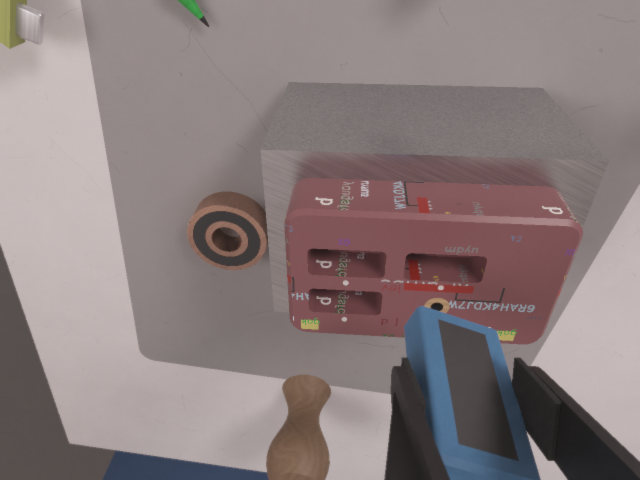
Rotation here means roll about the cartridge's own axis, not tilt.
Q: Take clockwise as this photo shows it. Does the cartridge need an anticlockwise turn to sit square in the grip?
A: yes
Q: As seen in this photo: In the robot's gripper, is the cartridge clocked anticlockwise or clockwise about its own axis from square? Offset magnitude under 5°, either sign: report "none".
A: clockwise
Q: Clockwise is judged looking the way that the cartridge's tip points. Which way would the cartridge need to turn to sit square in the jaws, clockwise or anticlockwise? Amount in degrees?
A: anticlockwise, 20°
